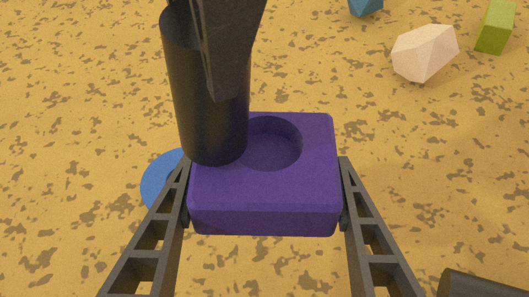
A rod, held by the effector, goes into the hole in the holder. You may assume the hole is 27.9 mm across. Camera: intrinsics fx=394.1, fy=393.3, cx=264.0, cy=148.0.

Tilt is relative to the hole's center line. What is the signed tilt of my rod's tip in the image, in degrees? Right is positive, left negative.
-3°
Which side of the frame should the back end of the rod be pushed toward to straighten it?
Left
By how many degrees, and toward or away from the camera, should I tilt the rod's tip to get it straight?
2 degrees, toward the camera.
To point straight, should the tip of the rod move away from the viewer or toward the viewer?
toward
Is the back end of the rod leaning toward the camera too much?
Yes
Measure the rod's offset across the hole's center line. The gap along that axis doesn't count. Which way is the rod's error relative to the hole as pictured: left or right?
Left
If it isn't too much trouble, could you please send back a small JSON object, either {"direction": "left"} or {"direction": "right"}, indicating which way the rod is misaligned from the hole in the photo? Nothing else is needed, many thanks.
{"direction": "left"}
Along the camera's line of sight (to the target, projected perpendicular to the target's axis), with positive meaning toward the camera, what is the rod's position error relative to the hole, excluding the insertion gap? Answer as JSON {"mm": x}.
{"mm": 1.5}
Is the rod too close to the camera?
Yes.
